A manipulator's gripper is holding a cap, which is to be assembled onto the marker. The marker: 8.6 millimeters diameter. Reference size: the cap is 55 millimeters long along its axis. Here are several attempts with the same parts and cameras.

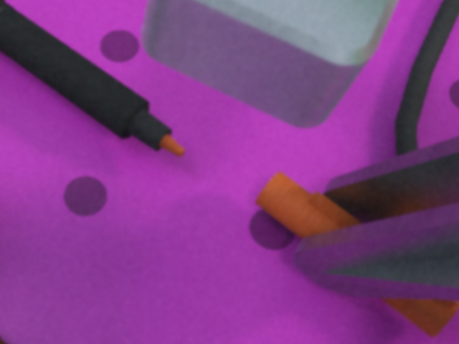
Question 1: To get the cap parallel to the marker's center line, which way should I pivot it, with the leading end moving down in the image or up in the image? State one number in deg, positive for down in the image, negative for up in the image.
+2.2
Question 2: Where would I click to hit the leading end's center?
[267, 186]
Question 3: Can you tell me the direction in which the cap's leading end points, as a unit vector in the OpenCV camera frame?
[-0.73, -0.58, 0.36]

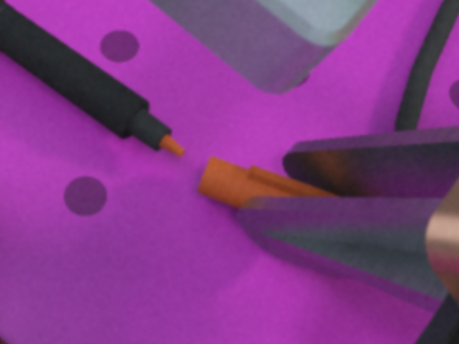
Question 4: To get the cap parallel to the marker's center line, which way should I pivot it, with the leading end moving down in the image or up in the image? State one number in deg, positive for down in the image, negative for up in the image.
-15.0
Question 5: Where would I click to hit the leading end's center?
[203, 173]
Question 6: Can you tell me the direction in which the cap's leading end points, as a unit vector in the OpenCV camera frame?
[-0.92, -0.34, 0.21]

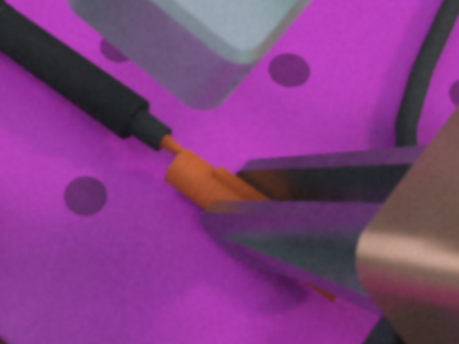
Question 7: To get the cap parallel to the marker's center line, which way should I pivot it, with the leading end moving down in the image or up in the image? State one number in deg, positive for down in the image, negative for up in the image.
0.0
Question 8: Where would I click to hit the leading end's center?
[175, 164]
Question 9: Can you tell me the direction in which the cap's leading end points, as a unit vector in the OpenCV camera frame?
[-0.75, -0.55, 0.37]

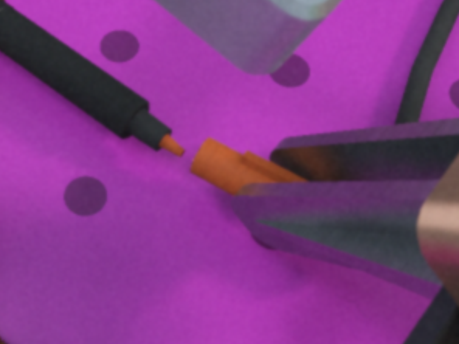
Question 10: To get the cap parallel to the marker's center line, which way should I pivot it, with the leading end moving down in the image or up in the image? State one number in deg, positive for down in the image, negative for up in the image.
-7.0
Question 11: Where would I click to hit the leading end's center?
[199, 154]
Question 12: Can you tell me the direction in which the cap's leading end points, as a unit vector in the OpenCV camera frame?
[-0.83, -0.46, 0.32]

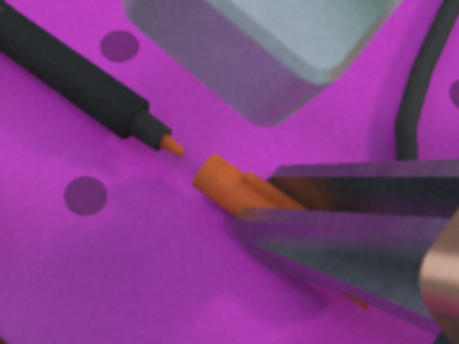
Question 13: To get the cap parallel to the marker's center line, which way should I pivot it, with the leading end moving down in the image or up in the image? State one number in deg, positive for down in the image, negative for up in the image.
-0.1
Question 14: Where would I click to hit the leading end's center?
[204, 169]
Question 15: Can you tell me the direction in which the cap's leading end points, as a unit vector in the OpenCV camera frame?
[-0.75, -0.55, 0.38]

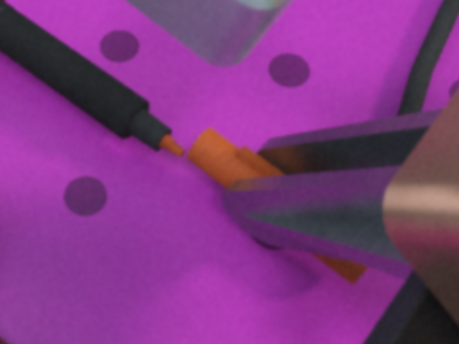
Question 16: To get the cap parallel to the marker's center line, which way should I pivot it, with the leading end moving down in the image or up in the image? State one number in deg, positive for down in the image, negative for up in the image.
+2.0
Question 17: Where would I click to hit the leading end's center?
[198, 142]
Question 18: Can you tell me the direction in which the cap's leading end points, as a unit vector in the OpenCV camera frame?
[-0.74, -0.58, 0.34]

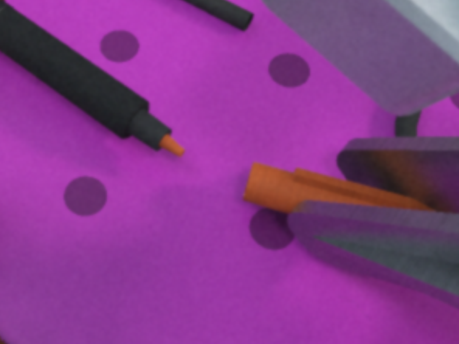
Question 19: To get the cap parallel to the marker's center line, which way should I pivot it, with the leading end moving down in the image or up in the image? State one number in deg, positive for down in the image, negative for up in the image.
-19.8
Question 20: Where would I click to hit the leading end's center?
[247, 180]
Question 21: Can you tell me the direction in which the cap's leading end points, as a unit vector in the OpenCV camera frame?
[-0.94, -0.26, 0.22]

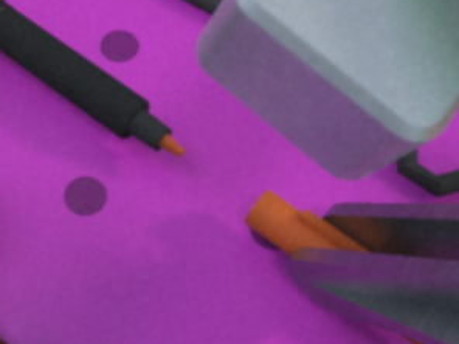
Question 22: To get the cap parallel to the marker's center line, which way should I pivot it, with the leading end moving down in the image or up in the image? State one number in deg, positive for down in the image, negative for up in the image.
0.0
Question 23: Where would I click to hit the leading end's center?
[256, 205]
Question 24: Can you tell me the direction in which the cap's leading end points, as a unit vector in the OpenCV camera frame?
[-0.75, -0.55, 0.37]
